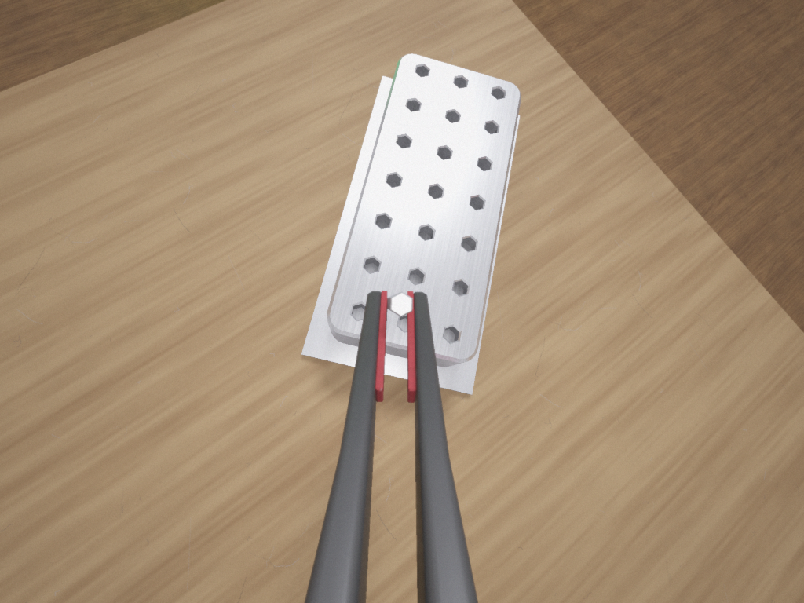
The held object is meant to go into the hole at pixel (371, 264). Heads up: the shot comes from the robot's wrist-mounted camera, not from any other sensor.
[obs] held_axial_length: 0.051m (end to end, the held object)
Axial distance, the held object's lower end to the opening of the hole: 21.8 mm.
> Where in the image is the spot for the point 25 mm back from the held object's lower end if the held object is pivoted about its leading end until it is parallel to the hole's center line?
[400, 287]
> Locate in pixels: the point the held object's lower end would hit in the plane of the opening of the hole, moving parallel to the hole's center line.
[388, 313]
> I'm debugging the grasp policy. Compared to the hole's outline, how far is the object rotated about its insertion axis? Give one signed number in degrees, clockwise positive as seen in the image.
-12°
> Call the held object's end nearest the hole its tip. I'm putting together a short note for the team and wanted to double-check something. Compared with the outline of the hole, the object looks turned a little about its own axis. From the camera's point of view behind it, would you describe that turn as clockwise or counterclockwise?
Counterclockwise
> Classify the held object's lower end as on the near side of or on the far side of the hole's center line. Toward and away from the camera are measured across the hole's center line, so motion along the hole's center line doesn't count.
Near side
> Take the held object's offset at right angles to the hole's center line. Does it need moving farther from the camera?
Yes.
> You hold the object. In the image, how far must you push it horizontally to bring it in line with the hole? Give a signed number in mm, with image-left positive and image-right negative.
+13.3 mm
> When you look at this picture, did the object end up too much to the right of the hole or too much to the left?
right
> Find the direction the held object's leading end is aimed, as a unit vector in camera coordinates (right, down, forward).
[-0.07, 0.00, 1.00]
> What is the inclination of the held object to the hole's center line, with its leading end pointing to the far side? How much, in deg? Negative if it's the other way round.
14
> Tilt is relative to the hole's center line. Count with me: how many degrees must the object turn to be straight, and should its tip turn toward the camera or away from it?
14 degrees, toward the camera.
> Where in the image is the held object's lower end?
[392, 303]
